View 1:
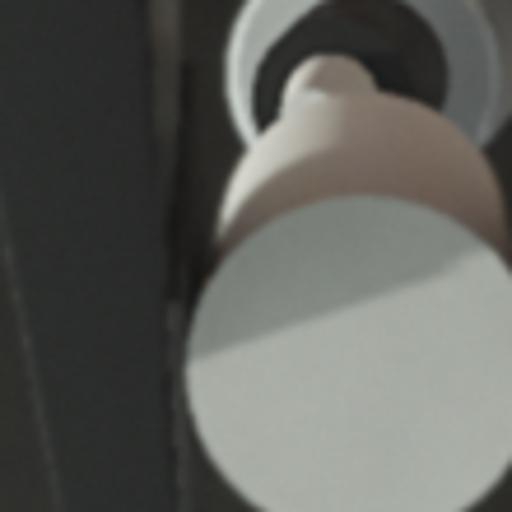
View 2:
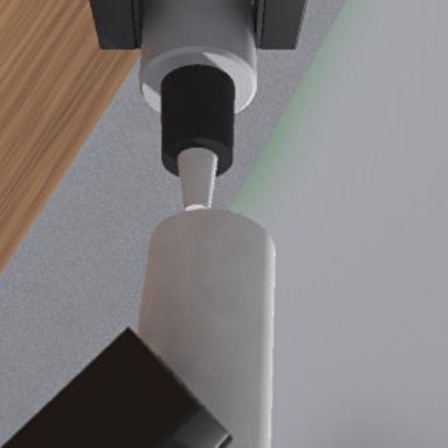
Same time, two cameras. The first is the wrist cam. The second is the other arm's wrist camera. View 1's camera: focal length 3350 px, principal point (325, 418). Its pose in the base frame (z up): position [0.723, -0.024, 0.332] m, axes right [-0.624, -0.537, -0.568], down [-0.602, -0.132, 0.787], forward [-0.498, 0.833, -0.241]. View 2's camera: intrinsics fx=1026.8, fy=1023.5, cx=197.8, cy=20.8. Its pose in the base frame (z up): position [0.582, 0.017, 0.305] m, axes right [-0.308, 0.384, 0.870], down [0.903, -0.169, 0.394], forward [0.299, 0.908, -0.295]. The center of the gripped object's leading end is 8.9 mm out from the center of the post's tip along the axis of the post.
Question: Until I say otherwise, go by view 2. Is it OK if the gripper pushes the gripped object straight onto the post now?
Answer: No. Tilt the gripped object's rear end 4 deg right and 7 deg to the far side, pivoting on its leading end. Move the gripped object 1.8 mm left and 6.1 mm to the far side. Then guide it straight on.
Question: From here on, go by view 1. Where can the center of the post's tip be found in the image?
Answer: (309, 118)
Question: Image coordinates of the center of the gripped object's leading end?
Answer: (364, 231)
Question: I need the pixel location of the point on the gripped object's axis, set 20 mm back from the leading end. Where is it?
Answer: (363, 299)
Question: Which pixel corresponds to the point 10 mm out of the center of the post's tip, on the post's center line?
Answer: (278, 142)
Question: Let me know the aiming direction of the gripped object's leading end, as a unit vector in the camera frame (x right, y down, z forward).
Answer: [0.01, -0.21, 0.98]
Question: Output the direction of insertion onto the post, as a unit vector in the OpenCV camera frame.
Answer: [0.15, -0.21, 0.97]
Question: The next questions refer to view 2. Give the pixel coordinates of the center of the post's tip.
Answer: (196, 211)
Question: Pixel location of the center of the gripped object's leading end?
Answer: (212, 247)
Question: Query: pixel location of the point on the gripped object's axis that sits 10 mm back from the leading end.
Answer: (206, 321)
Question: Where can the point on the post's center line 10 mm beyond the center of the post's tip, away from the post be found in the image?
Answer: (196, 283)
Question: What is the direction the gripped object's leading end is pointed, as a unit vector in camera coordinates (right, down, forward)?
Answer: [0.08, -0.63, 0.77]
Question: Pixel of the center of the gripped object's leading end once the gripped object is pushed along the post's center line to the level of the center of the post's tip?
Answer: (211, 183)
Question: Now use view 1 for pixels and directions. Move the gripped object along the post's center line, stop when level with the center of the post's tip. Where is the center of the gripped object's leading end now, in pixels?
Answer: (387, 206)
